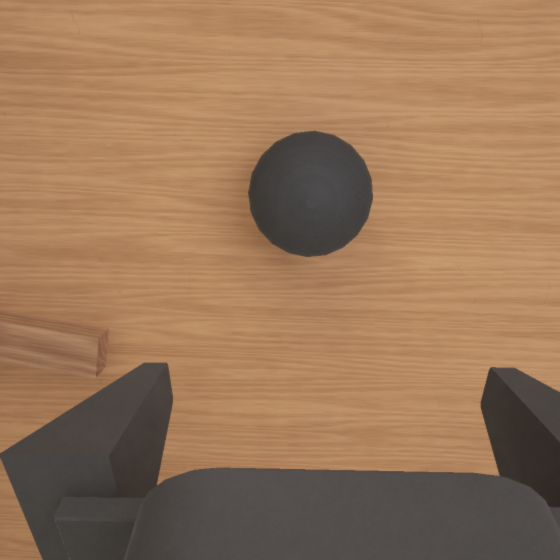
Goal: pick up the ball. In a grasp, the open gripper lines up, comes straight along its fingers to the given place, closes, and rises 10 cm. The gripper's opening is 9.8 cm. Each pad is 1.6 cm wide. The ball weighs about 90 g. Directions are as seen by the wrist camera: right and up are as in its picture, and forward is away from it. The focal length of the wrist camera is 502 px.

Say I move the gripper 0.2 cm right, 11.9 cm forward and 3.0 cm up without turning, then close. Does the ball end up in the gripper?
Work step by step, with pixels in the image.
Open fingertips: (220, 284) and (398, 285)
Their height above the table: 3.9 cm
Way in: clear.
Between the pads: nothing. They close 0.9 cm to the side of it.
Answer: No
